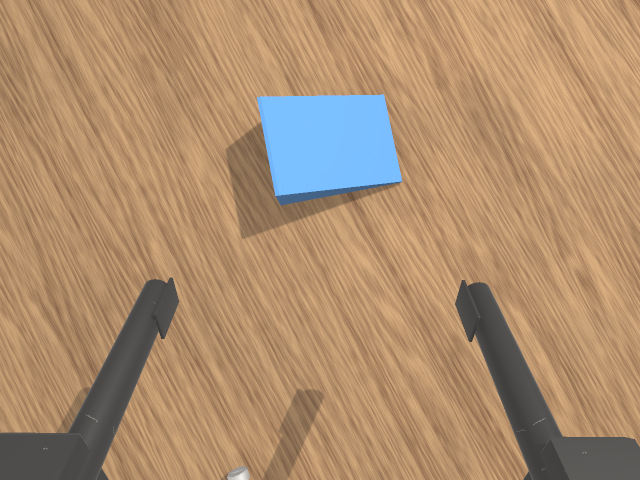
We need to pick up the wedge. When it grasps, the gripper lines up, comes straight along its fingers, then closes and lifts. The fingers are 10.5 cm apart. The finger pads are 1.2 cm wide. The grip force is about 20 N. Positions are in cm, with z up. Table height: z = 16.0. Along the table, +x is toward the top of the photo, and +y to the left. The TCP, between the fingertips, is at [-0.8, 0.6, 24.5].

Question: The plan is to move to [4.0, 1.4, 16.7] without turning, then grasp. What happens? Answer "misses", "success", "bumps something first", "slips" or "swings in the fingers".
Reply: slips

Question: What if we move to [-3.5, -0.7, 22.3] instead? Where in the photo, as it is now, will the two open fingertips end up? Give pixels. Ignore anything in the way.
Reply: [223, 348] and [471, 350]

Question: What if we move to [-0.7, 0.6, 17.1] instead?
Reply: [222, 279] and [412, 281]

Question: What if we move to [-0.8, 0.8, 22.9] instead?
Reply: [183, 287] and [438, 289]

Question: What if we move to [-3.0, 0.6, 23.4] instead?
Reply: [184, 342] and [450, 344]

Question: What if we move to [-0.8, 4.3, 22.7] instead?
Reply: [102, 287] and [354, 289]

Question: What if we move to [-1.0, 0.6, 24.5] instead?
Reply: [176, 294] and [458, 296]

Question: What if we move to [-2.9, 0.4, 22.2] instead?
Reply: [198, 334] and [445, 336]
